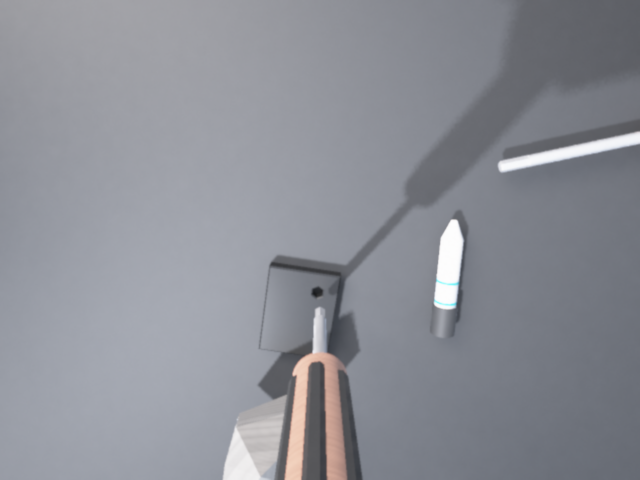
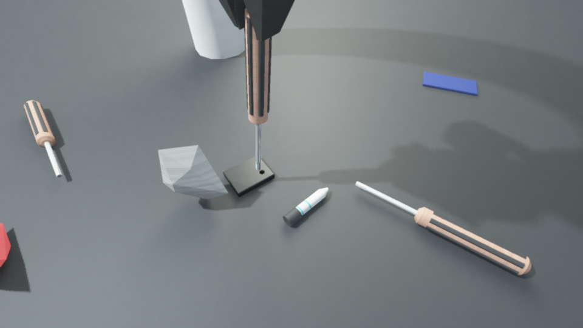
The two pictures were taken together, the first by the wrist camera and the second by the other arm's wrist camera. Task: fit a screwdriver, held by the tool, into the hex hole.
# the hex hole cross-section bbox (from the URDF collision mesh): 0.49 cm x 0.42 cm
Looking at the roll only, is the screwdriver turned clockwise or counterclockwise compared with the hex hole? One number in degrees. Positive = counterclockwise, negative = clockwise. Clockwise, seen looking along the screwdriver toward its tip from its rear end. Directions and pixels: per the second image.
8

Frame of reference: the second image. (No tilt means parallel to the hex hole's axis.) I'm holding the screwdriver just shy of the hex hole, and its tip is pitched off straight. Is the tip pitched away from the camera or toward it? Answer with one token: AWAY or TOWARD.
TOWARD

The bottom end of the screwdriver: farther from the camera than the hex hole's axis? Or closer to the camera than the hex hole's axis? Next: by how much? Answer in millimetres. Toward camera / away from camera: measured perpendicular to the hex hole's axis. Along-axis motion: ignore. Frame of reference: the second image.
3 mm closer

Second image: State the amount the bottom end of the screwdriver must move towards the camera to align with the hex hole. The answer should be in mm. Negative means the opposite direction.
-3

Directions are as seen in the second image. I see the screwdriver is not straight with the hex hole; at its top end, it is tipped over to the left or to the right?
It is tipped to the right.

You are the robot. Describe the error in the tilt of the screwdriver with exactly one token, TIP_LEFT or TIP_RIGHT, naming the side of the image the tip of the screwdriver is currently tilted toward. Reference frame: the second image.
TIP_LEFT
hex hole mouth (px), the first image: [317, 292]
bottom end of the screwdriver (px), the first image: [320, 311]
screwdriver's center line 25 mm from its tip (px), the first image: [320, 335]
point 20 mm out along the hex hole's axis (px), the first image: [315, 312]
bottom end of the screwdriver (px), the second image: [258, 169]
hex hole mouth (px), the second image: [262, 172]
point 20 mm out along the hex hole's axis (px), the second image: [260, 157]
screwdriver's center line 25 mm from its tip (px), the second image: [258, 148]
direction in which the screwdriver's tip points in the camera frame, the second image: [-0.09, 0.68, 0.73]
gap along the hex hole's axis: 9 mm
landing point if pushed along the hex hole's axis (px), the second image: [259, 175]
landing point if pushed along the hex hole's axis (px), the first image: [320, 302]
